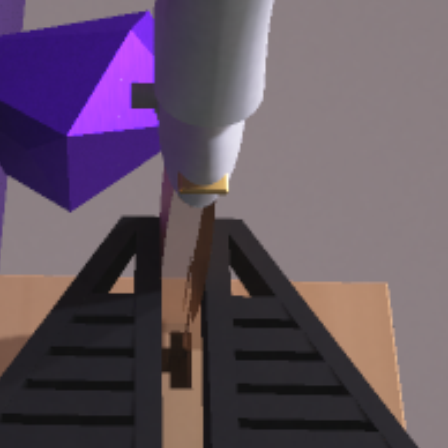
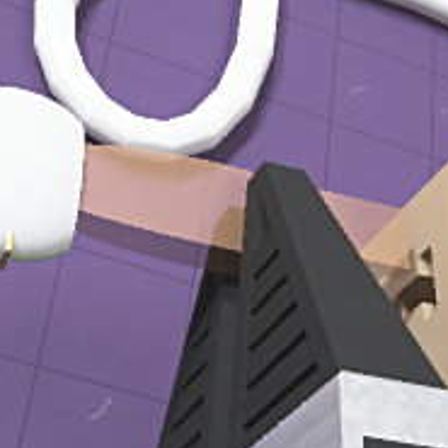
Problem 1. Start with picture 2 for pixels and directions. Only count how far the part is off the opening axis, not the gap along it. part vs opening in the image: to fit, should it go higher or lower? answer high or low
low
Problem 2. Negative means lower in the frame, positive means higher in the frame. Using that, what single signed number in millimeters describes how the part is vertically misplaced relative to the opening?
+3 mm
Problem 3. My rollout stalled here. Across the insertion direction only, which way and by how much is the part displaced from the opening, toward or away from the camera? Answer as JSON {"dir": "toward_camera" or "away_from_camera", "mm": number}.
{"dir": "away_from_camera", "mm": 1}
